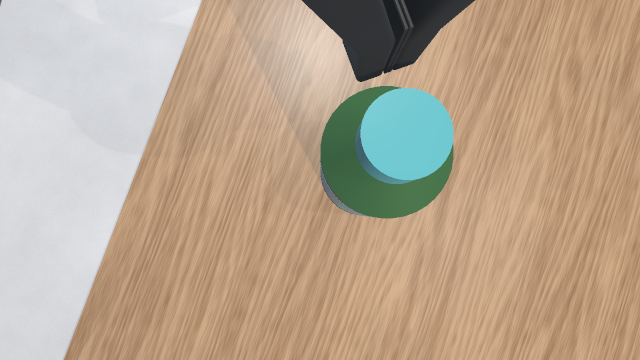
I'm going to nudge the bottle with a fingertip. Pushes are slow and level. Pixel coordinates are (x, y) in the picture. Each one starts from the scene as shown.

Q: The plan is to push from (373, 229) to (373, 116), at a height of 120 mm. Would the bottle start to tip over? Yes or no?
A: Yes

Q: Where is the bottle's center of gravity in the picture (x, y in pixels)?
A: (375, 162)

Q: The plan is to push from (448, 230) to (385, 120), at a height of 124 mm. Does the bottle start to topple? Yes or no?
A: Yes
